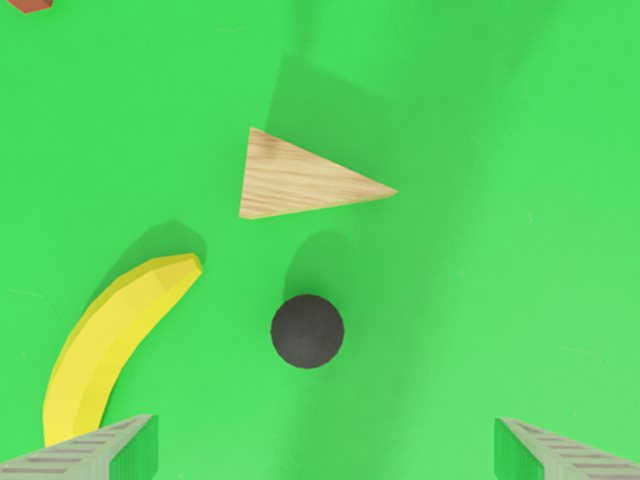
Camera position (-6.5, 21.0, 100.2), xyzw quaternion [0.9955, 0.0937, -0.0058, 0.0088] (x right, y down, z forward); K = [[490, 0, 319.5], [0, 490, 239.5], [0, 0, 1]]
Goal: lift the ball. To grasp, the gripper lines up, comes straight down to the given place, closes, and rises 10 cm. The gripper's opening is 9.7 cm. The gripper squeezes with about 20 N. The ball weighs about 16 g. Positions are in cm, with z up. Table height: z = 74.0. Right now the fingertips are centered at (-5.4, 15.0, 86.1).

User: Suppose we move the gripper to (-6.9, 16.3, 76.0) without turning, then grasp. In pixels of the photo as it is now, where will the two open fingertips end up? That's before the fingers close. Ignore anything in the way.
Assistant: (203, 322) and (398, 324)

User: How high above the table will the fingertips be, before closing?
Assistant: 2.0 cm

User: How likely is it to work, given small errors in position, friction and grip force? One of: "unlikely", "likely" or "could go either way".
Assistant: likely

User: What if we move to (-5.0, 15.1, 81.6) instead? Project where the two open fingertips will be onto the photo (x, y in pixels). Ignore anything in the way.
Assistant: (208, 389) and (462, 391)

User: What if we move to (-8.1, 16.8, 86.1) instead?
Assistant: (77, 361) and (411, 364)

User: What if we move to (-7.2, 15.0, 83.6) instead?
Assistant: (131, 400) and (414, 402)
